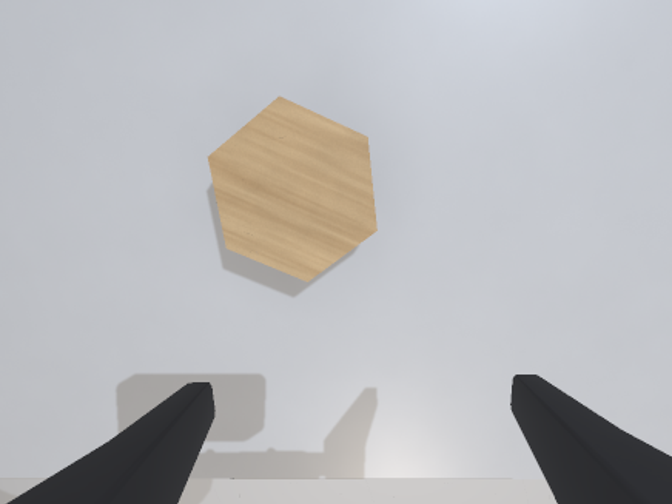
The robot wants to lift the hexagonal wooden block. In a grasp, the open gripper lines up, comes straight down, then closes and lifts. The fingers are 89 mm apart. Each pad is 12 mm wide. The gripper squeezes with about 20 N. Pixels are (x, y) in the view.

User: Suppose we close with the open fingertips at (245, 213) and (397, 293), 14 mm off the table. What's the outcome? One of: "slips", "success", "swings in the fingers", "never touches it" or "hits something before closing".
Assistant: hits something before closing
